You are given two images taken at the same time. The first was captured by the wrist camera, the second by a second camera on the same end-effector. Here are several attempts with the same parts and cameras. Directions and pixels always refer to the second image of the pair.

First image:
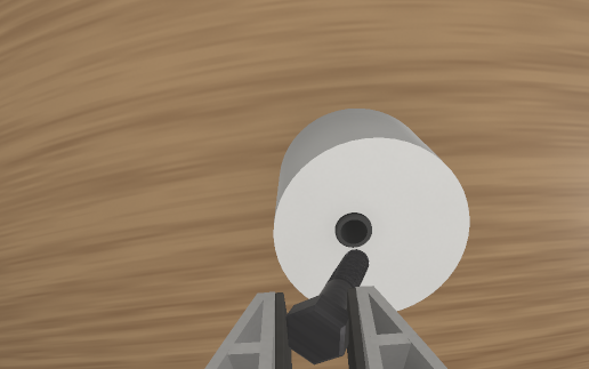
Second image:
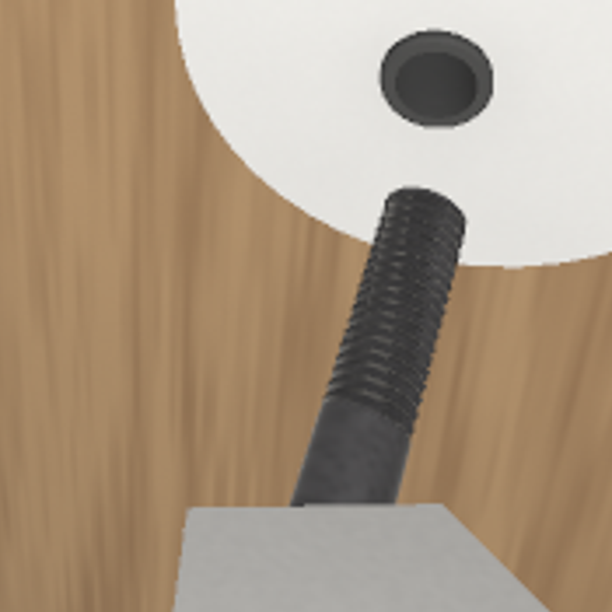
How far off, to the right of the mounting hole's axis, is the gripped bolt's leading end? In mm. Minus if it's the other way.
-0.8
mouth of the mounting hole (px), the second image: x=435, y=85
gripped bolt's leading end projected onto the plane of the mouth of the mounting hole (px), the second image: x=425, y=96

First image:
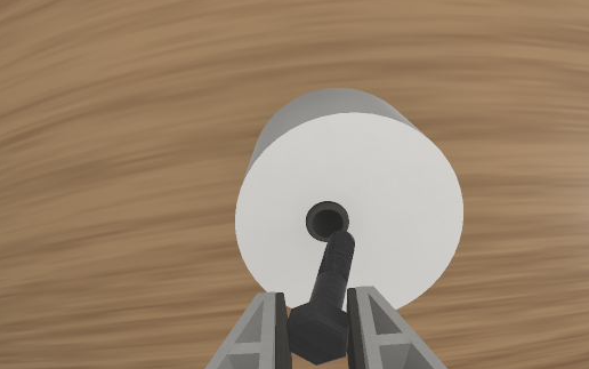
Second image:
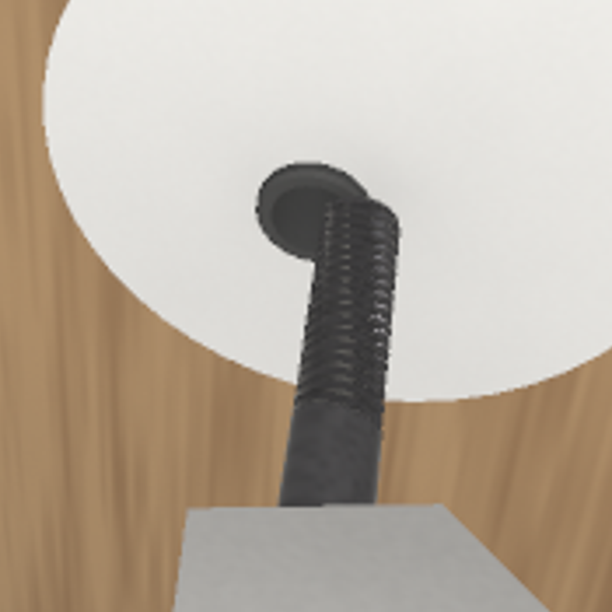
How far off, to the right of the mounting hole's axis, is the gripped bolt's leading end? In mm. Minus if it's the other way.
3.7
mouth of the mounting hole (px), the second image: x=313, y=220
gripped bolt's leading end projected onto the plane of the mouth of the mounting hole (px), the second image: x=362, y=202

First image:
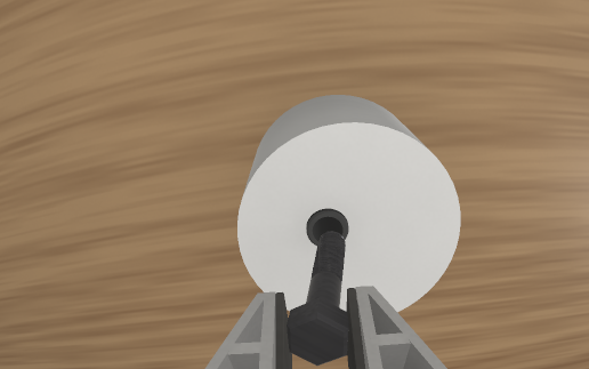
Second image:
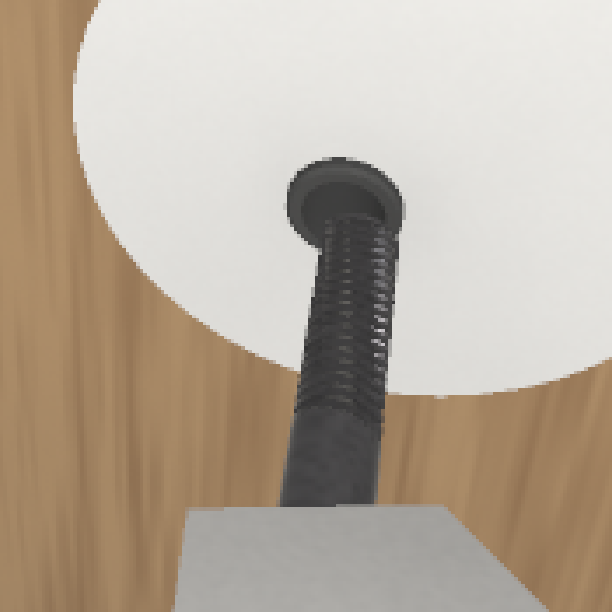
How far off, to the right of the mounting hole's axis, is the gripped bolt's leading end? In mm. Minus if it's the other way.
1.5
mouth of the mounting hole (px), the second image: x=343, y=215
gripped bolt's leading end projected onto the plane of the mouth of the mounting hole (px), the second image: x=362, y=212
